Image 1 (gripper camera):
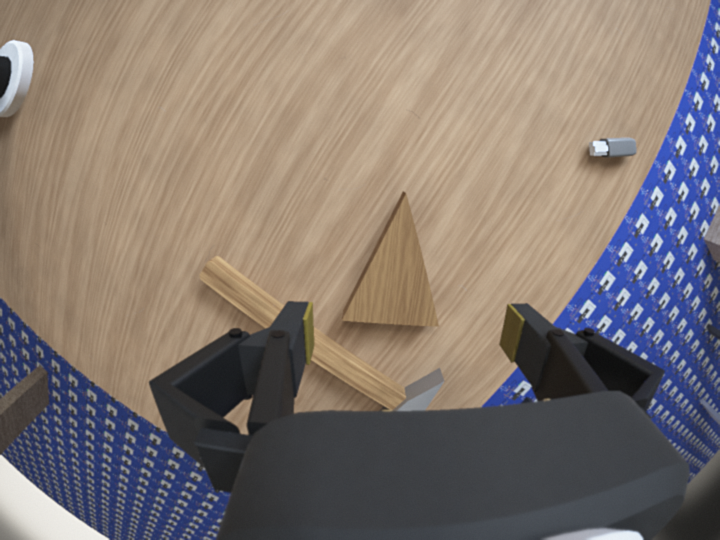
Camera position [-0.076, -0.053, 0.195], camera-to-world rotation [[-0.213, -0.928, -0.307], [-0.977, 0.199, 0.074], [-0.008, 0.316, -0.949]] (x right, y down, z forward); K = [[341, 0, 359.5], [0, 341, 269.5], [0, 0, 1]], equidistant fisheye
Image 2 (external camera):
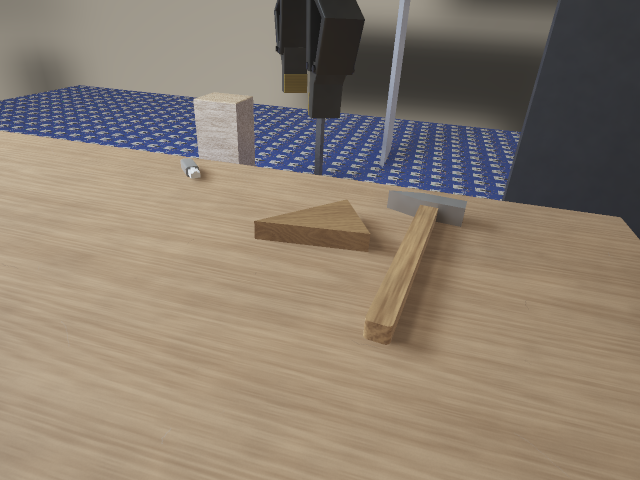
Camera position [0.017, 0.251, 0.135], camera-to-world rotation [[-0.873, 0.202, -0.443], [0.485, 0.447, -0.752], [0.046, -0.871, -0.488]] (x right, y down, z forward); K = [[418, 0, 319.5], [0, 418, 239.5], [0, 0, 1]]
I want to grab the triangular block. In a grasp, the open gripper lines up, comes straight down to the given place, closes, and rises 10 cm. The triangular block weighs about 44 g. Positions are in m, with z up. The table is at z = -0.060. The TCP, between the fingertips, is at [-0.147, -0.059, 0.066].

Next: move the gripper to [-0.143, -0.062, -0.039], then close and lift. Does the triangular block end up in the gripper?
No.
